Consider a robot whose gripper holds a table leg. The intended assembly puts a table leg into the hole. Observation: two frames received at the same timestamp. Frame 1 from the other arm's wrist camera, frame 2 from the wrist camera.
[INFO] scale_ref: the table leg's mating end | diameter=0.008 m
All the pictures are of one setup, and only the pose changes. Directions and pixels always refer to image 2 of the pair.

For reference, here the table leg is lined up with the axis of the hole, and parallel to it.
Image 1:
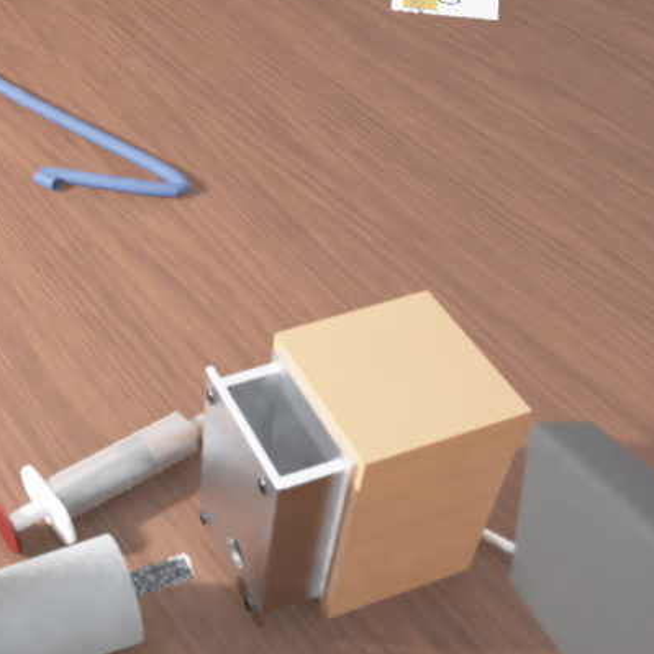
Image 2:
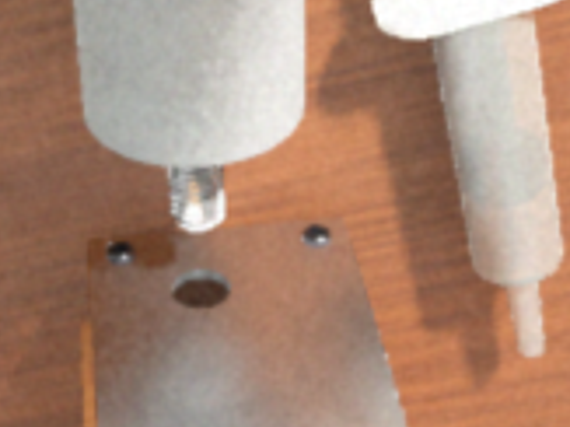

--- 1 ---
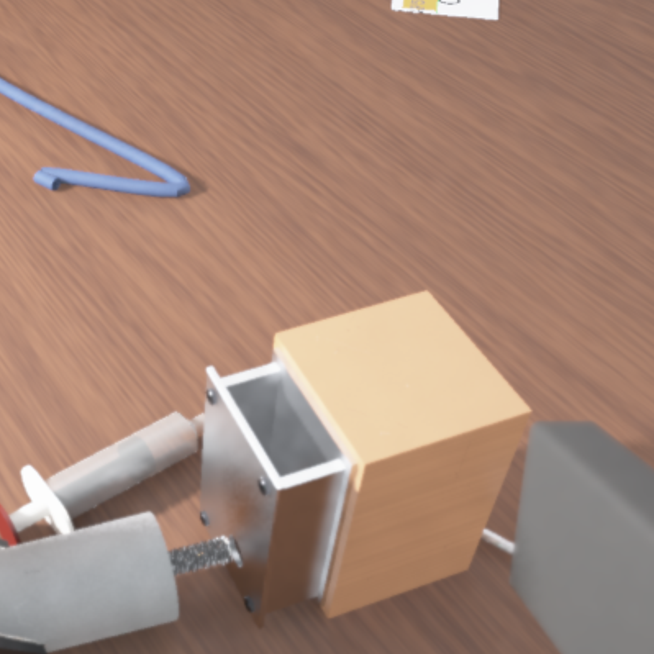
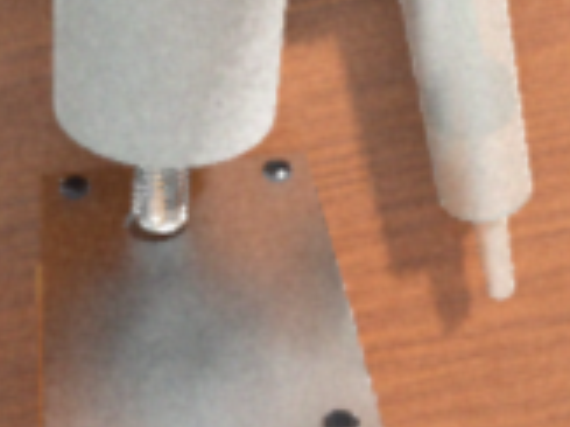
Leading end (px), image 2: [159, 215]
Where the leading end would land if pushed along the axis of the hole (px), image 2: [160, 227]

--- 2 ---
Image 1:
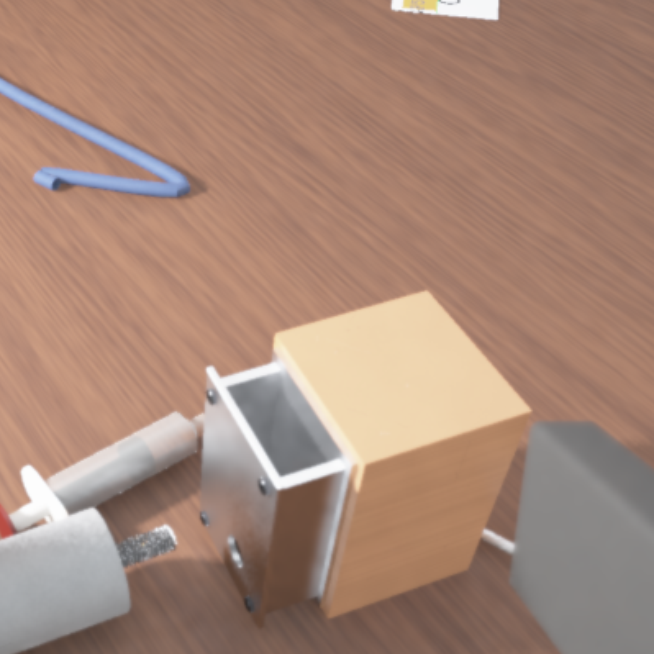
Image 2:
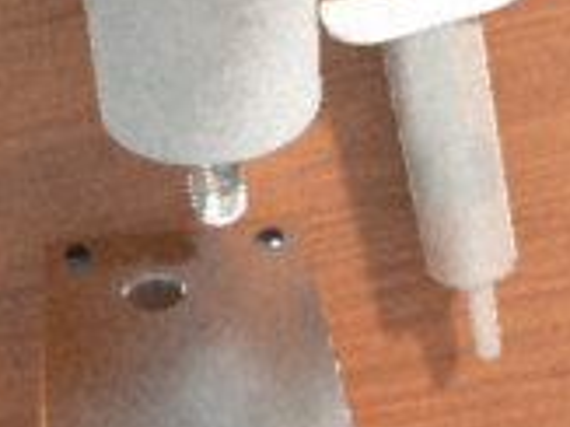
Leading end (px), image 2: [219, 208]
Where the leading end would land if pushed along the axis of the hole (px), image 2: [221, 287]

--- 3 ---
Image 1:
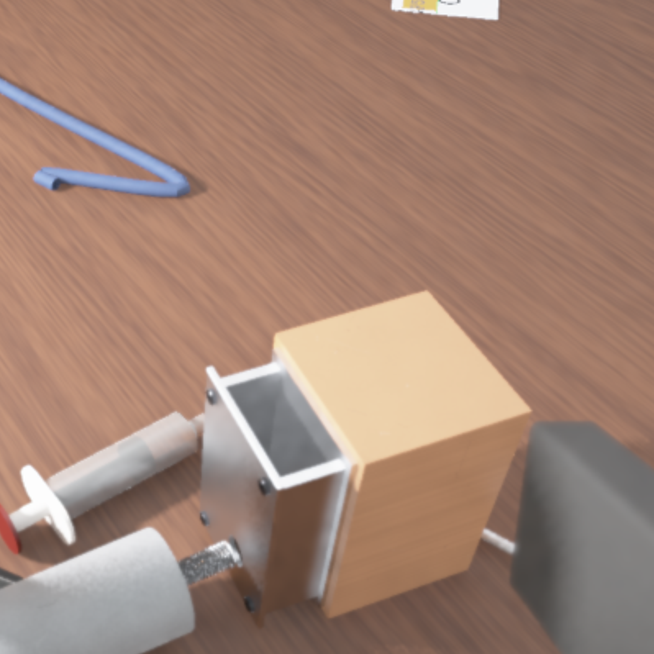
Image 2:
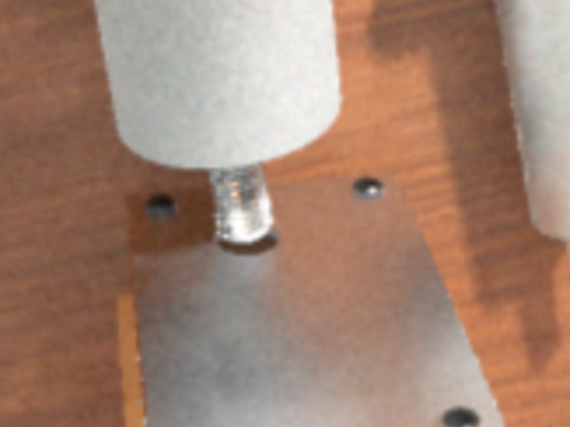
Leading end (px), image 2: [244, 226]
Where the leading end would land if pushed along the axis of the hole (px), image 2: [244, 239]

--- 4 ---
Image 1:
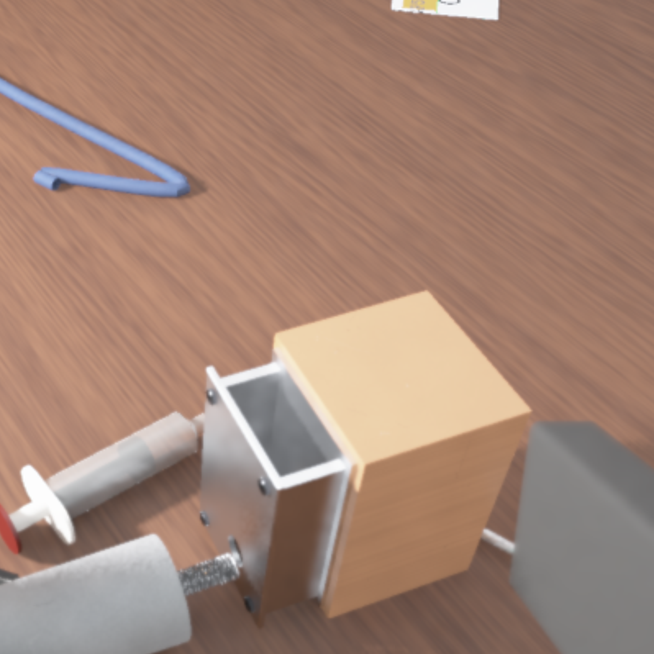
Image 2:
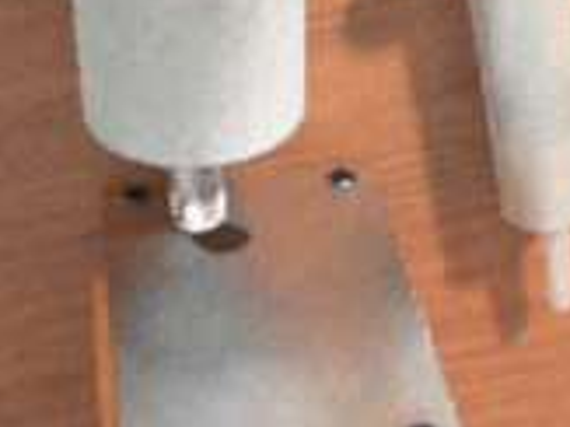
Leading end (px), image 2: [197, 214]
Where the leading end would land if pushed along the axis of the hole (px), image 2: [198, 225]
